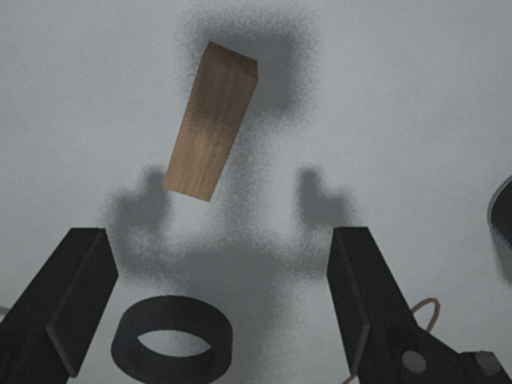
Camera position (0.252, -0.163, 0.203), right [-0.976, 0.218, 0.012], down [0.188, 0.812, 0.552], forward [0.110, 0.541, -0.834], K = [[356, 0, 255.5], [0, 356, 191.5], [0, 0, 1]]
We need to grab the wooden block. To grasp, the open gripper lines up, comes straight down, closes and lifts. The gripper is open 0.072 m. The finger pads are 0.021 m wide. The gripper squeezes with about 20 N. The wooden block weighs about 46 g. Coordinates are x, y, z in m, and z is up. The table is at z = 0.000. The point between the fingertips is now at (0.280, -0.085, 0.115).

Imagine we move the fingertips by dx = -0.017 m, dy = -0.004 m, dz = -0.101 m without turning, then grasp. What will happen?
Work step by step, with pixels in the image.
Open fingertips: (196, 116) and (325, 116)
Their height above the table: 0.014 m
Way in: a finger hits the wooden block at (192, 150).
Answer: A finger hits the wooden block on the way in.
